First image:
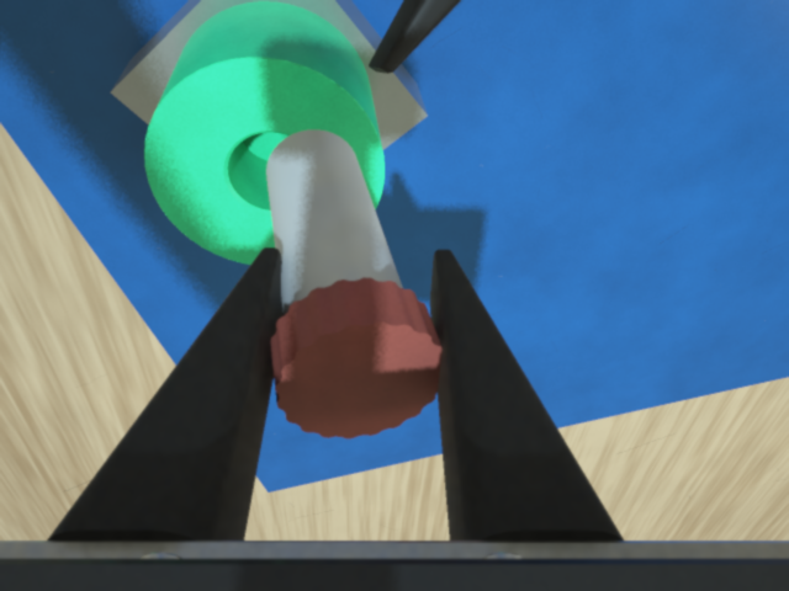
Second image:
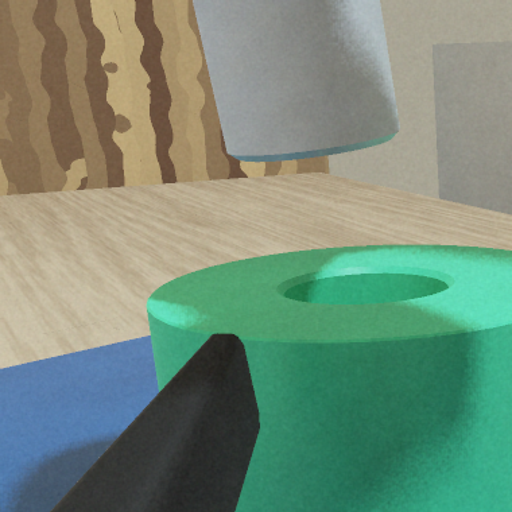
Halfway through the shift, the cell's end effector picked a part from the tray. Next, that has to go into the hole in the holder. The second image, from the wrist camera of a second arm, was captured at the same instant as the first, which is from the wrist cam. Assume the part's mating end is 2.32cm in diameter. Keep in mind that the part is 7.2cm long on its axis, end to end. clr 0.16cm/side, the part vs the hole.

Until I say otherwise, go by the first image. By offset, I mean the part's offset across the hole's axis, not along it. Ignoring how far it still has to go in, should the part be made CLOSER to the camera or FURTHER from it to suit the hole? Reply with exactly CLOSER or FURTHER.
FURTHER
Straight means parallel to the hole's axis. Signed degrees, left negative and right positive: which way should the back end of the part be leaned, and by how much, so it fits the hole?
-6°
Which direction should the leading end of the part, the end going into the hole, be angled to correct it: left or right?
right
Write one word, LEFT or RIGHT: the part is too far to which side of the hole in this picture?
RIGHT
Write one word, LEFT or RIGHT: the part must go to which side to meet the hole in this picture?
LEFT
